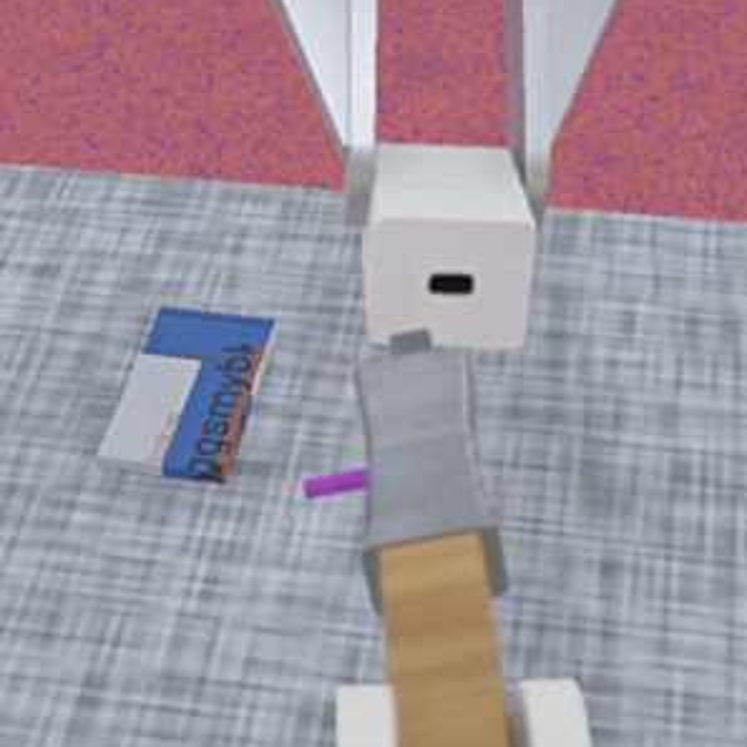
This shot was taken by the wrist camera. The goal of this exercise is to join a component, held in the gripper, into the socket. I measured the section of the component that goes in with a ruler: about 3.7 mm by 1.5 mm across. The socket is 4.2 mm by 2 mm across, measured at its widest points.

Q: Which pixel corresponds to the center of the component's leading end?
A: (410, 338)
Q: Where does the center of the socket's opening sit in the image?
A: (451, 284)
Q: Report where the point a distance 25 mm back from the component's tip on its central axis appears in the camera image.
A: (426, 492)
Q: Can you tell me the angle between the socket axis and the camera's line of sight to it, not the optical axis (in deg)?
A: 22
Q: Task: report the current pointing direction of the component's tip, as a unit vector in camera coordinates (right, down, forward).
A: [0.02, -0.52, 0.86]
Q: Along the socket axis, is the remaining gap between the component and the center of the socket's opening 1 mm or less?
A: no
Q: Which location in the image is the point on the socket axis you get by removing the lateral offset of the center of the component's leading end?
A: (472, 394)
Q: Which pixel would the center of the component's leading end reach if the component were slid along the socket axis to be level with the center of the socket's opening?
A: (396, 233)
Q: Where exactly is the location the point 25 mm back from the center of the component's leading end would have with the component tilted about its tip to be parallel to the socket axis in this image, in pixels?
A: (428, 473)
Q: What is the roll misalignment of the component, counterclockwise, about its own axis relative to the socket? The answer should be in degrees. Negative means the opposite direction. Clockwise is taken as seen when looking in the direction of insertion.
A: 15
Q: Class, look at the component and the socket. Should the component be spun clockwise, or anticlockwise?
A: clockwise
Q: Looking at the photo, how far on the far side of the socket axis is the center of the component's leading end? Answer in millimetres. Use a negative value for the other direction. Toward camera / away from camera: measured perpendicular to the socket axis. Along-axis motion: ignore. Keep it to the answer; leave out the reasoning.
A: -6
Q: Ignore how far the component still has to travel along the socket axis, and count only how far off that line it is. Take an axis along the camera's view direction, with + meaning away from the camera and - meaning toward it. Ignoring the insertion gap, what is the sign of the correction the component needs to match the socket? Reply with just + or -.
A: +
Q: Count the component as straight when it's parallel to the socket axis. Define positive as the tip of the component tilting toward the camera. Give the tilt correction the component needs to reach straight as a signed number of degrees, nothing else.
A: -4
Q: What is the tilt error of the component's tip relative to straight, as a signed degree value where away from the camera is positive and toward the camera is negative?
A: -4°
